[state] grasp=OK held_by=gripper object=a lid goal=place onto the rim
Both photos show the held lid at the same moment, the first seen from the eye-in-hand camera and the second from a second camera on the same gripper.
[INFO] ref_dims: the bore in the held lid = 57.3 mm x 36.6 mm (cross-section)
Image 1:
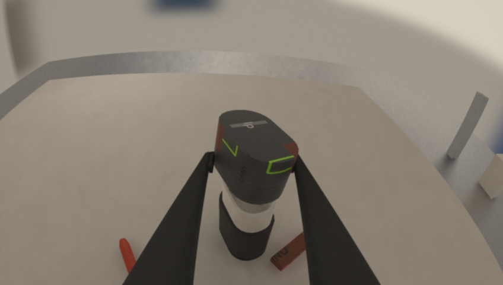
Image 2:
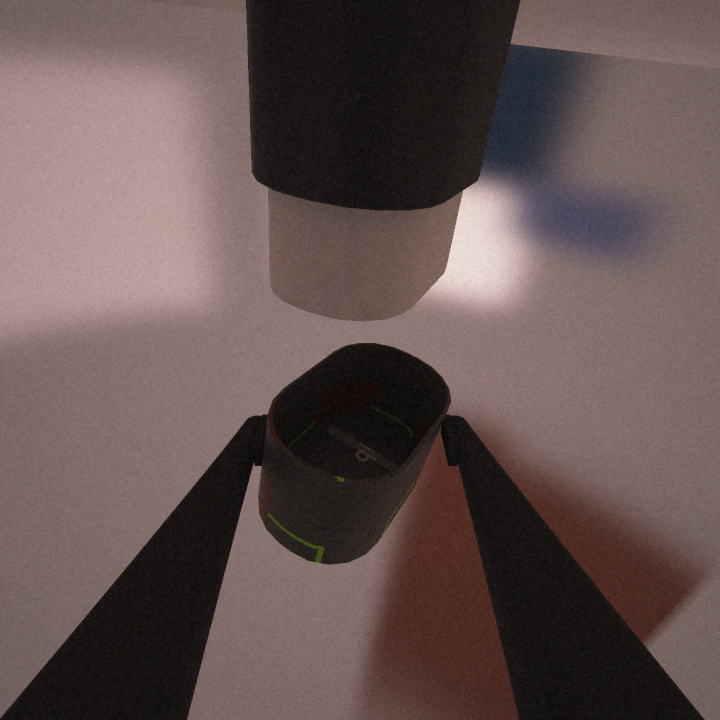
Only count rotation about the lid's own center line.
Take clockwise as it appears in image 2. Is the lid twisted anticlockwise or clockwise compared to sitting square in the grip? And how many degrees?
31° clockwise

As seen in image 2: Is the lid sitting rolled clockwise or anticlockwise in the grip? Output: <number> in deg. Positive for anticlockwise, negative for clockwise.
-31
